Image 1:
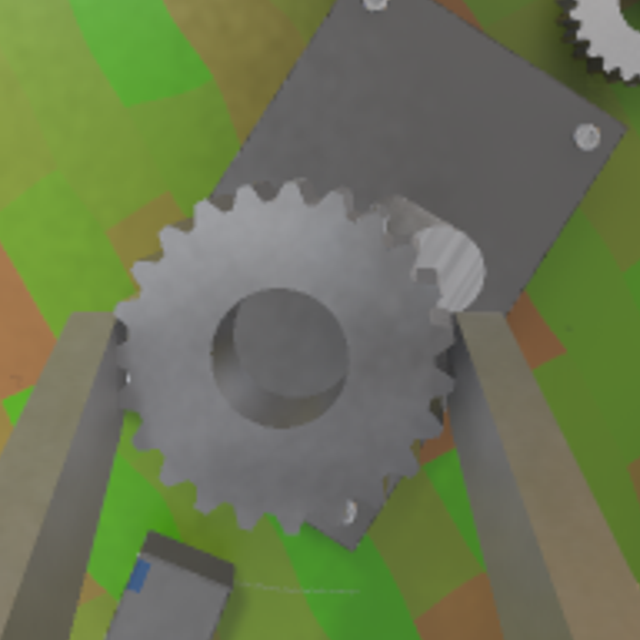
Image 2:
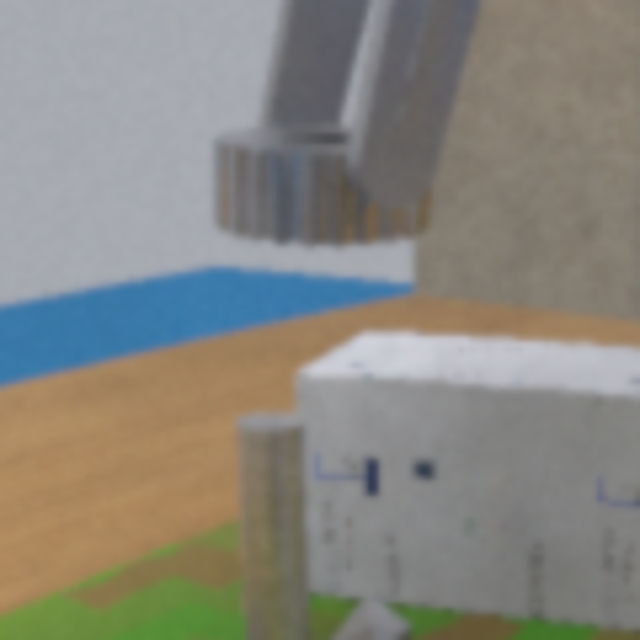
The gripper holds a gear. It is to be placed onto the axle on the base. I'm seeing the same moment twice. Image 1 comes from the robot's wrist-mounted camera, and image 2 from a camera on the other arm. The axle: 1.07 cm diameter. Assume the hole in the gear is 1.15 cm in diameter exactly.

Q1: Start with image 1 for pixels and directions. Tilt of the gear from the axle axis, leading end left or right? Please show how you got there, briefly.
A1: Leading end at [295, 334]
10 mm back along its center line: [282, 354]
If it were straight, that would be at [296, 356]
The difference has a component of 14.1 px left
At about 11.97 px/mm, that's 14.1 / 11.97 = 1.2 mm
Its back end leans asin(1.2 / 10) = 7° that way, so its leading end points right
Final answer: Right

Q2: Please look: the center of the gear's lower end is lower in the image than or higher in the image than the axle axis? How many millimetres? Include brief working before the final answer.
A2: Leading end at [295, 334], axle at [439, 271]
Gap along the axis ≈ 31.3 mm
Pushed straight on, it lands at [293, 288]
Its miss has a component of 16.9 px toward the bottom of the picture
Scale that way ≈ 8.47 px/mm
Offset = 16.9 / 8.47 = 2.0 mm
Final answer: 2.0 mm lower

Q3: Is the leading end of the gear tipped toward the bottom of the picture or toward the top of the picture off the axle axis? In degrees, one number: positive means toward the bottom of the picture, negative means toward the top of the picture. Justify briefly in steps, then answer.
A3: Leading end at [295, 334]
10 mm back along its center line: [282, 354]
If it were straight, that would be at [296, 356]
The difference has a component of 1.6 px toward the top of the picture
At about 12.02 px/mm, that's 1.6 / 12.02 = 0.1 mm
Its back end leans asin(0.1 / 10) = 1° that way, so its leading end points toward the bottom of the picture
Final answer: +1
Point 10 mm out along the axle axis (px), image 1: [451, 282]
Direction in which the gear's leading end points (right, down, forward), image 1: [0.12, 0.01, 0.99]
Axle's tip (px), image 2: [270, 420]
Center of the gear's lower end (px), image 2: [323, 223]
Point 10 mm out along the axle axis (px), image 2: [268, 356]
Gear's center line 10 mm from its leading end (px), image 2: [324, 151]
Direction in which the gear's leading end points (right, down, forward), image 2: [-0.01, 0.88, 0.47]
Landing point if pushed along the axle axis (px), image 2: [327, 445]

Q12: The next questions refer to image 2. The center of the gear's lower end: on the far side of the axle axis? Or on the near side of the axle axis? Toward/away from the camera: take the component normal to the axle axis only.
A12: Near side
